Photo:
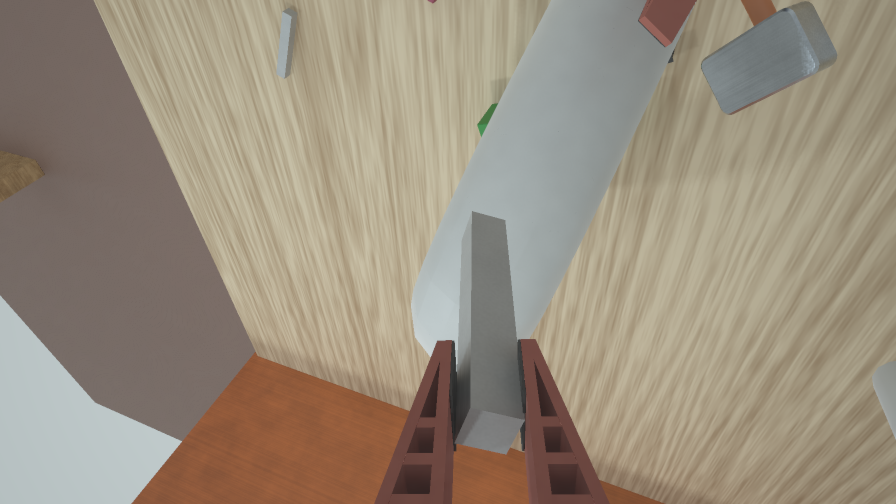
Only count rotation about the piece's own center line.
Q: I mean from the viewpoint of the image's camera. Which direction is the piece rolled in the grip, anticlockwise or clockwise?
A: Clockwise
